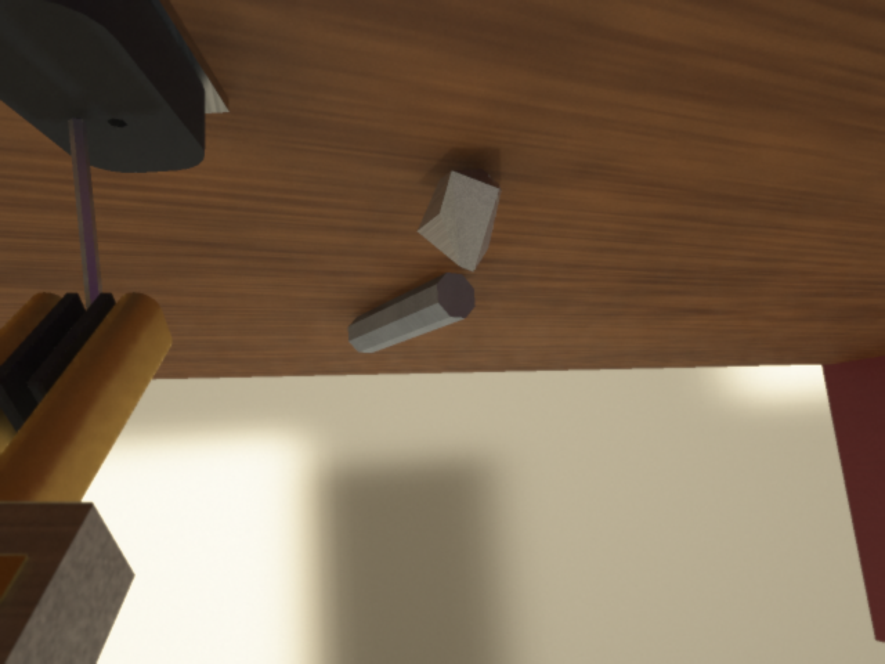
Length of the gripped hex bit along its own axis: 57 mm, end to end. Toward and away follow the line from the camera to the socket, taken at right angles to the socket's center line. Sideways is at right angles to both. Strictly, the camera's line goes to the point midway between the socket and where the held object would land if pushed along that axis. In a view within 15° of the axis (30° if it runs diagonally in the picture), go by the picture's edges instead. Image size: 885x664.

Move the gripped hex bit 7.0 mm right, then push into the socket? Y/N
No. Tilt the gripped hex bit's tail end 6.9° left and 3.4° closer to the camera, pivoting on its tip. Then make that move, and push it straight in.
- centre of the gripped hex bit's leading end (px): [76, 120]
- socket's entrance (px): [117, 122]
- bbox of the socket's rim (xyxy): [107, 118, 127, 127]
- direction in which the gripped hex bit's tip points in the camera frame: [-0.14, -0.99, 0.08]
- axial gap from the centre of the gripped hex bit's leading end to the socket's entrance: 1.3 mm
